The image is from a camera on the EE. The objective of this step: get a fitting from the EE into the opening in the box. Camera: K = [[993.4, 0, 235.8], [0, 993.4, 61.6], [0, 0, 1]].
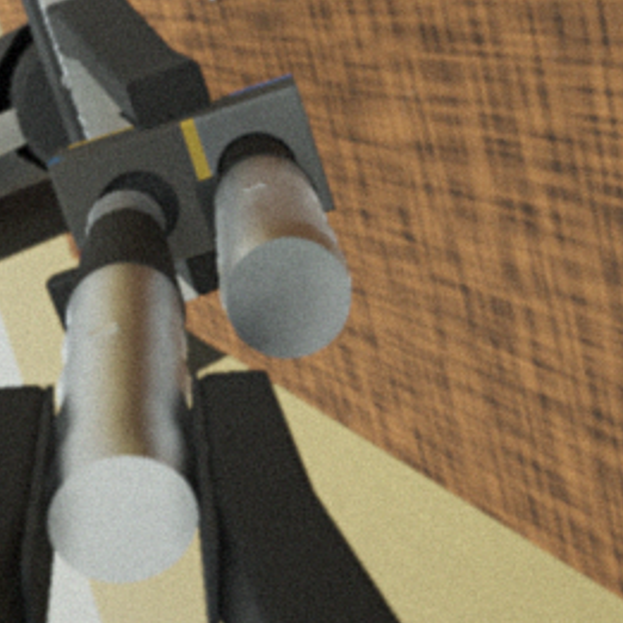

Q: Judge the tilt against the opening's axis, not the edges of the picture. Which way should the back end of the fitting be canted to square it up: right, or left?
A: It should be canted left.
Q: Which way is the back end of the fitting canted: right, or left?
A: It's canted right.
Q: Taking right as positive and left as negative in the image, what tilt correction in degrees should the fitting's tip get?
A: 6°
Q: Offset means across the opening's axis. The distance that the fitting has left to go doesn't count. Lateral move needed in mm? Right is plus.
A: 1.7 mm
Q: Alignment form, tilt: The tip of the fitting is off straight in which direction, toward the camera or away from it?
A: The tip is off straight by 6° toward the camera.
